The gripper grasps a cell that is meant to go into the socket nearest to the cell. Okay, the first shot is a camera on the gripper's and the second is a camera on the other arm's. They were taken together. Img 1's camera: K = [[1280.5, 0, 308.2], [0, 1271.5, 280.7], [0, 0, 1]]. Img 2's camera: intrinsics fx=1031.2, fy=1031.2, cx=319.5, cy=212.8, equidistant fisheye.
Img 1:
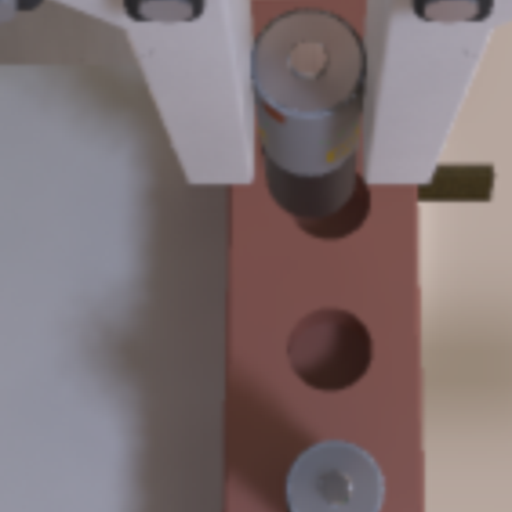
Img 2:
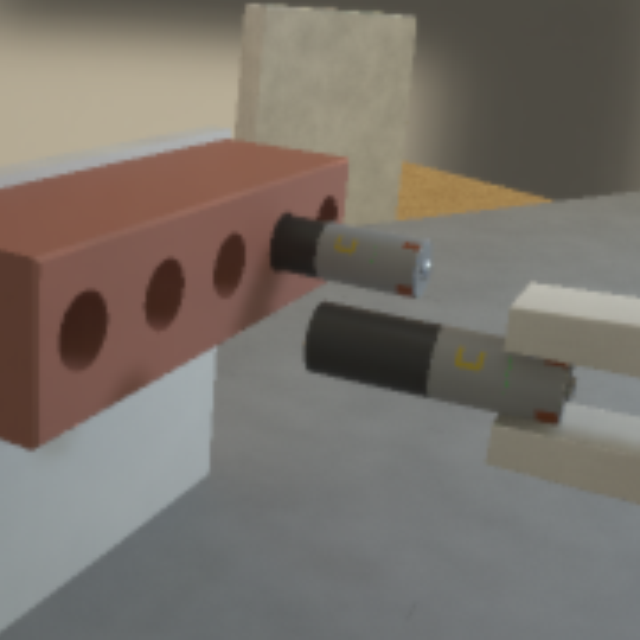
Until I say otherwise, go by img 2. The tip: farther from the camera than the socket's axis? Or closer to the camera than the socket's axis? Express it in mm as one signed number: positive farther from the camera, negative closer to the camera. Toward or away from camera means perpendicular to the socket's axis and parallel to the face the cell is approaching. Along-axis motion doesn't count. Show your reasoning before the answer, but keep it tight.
Img 2: tip at (316, 336), socket at (165, 295)
Img 1: tip at (310, 176), socket at (329, 200)
Let g be the gap along the axis, d the offset away from img 2's camera, and s the offset downward in img 2
s ≈ 1.2 mm
In img 2 it looks 30.5 mm out along the axis: 0.87 g + 0.48 d = 30.5
In img 1 it looks 3.7 mm out along the axis: 0.31 g - 0.91 d + 0.28 s = 3.7
Solving: g = 31.2 mm, d = 6.9 mm
Answer: +6.9
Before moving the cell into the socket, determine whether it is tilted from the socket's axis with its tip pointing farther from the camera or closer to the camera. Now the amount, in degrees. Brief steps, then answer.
If it were straight, the cell would be seen about 70° from end-on
It's seen about 72° from end-on
Its back end leans 72 - 70 = 2° farther from the camera, so its tip points closer to the camera
Answer: 2 deg closer
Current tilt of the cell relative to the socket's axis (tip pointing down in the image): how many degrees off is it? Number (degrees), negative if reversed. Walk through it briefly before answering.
Tip at (316, 336)
50 mm back along its center line: (567, 388)
If it were straight, that would be at (566, 390)
The difference has a component of 2.6 px up in the image
At about 5.43 px/mm, that's 2.6 / 5.43 = 0.5 mm
Its back end leans asin(0.5 / 50) = 1° that way, so its tip points down in the image
Answer: +1
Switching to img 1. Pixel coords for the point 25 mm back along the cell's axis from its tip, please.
(309, 126)
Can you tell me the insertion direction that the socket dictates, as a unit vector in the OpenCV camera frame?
[0.00, 0.25, 0.97]
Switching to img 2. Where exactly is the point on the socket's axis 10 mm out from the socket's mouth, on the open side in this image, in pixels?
(208, 305)
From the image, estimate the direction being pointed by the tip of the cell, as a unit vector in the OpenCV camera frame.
[-0.93, -0.17, 0.32]
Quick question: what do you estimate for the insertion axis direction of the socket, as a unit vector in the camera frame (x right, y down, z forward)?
[-0.92, -0.17, 0.37]
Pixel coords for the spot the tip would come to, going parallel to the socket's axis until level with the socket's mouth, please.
(179, 304)
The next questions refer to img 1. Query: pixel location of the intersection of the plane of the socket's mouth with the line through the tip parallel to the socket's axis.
(310, 231)
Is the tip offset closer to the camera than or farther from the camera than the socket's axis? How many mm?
6.1 mm closer
